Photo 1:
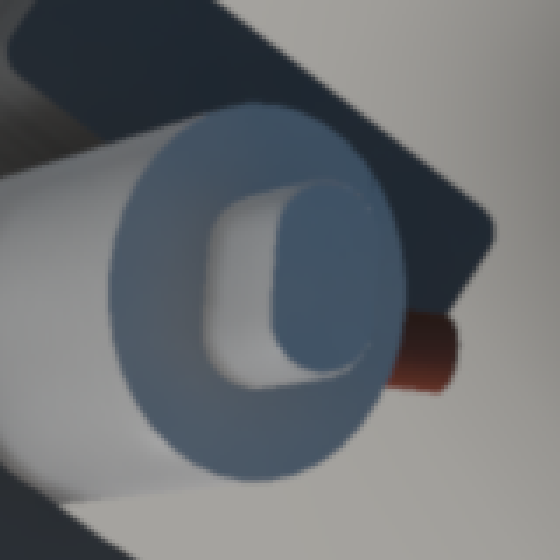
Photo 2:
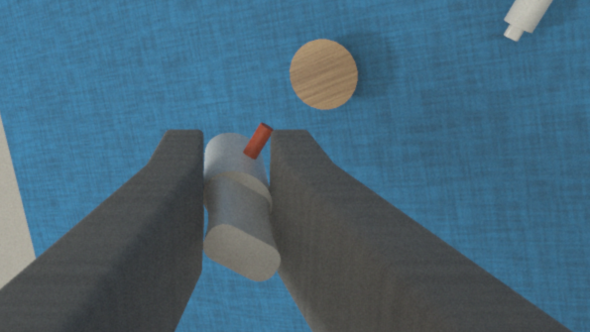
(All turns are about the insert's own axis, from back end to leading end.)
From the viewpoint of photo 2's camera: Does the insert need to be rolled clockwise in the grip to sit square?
No
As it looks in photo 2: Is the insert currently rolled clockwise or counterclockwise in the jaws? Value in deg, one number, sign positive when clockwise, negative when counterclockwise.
+30
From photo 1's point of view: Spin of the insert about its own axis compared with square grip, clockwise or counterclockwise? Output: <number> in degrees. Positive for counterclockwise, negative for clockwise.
+30
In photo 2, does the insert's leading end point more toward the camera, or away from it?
Away
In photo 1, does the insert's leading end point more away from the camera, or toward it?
Toward
